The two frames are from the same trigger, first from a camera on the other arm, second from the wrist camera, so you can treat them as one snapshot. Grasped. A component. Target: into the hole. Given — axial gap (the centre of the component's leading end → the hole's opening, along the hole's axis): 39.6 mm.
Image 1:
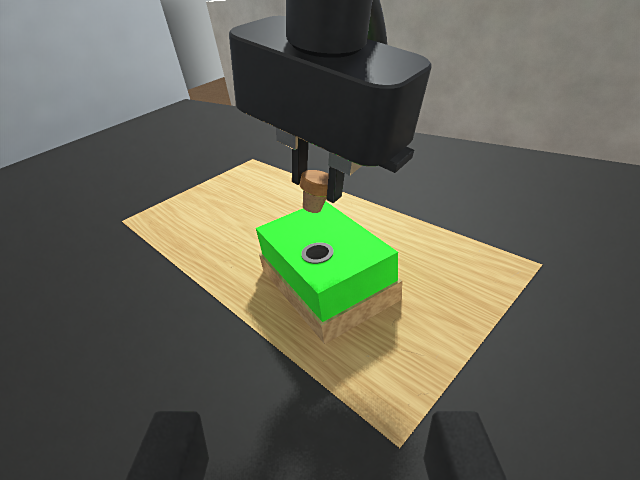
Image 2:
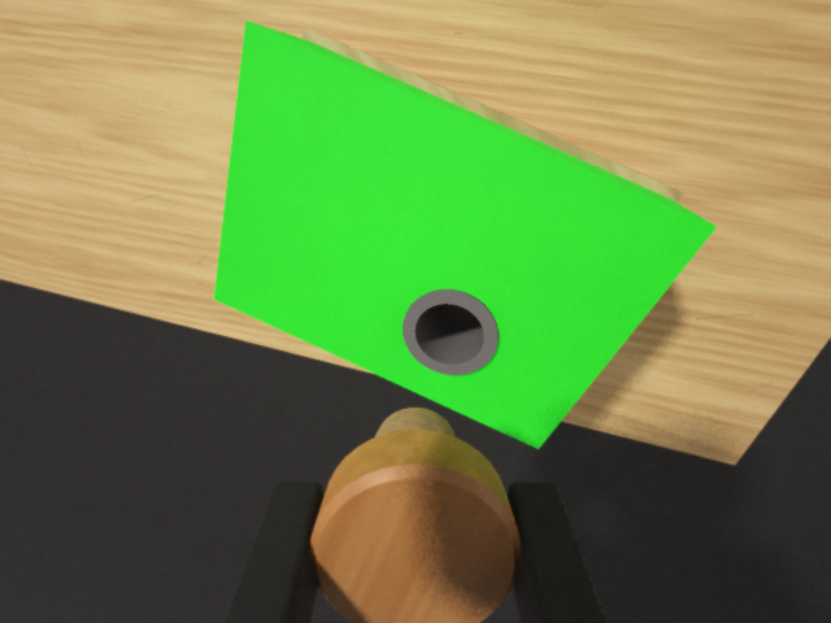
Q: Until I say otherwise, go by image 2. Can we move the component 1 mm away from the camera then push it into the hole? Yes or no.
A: No. Tilt the component's rear end 9 degrees left and 17 degrees away from the camera, pivoting on its leading end. Then make that move, and push it straight in.
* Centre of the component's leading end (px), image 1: (312, 208)
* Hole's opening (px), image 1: (317, 252)
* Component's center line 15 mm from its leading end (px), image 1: (316, 189)
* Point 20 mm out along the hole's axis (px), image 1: (314, 231)
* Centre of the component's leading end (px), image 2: (415, 444)
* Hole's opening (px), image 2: (448, 335)
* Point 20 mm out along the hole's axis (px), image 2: (434, 380)
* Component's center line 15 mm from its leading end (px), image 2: (415, 505)
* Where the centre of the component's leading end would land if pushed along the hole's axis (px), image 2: (450, 332)
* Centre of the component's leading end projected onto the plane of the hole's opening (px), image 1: (318, 251)
